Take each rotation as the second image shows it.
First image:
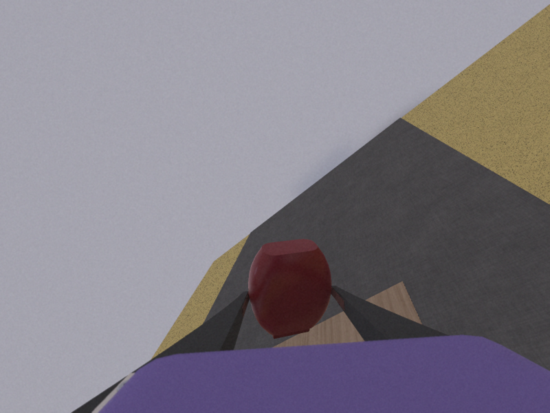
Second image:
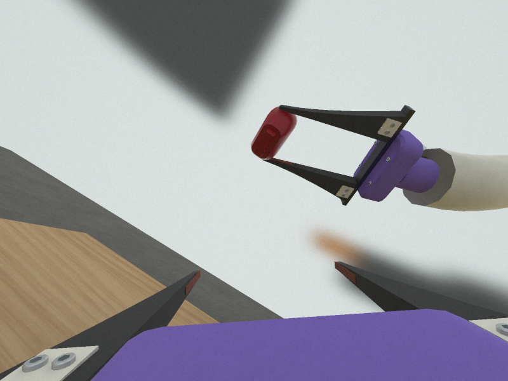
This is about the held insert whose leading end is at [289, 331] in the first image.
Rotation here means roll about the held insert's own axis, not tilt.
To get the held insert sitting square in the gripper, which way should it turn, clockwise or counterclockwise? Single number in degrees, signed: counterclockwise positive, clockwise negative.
13
